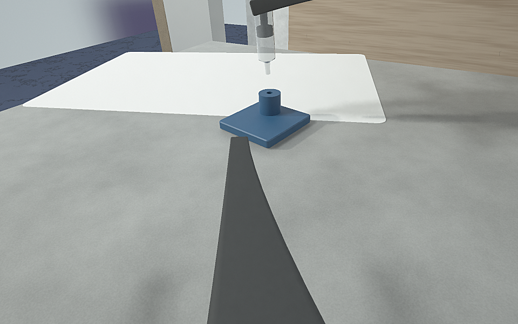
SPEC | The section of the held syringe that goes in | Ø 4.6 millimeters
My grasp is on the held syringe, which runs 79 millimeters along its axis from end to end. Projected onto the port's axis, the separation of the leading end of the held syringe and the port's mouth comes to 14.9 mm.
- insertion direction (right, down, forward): [0.04, 0.83, 0.56]
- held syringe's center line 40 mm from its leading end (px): (264, 20)
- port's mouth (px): (269, 92)
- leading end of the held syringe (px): (267, 73)
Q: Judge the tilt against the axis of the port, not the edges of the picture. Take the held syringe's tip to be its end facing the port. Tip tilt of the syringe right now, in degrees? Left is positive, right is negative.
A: -3°
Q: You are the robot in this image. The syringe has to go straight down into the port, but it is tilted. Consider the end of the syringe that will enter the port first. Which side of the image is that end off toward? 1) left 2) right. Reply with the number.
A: 2
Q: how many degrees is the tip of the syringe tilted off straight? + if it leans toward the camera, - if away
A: -5°
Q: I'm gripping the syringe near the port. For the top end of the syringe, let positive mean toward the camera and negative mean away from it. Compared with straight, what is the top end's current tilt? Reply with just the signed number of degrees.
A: 5
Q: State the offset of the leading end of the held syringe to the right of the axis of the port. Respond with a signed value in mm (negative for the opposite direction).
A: -1.0
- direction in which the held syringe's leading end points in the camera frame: [0.09, 0.78, 0.62]
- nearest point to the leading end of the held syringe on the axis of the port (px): (269, 74)
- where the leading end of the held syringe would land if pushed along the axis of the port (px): (268, 91)
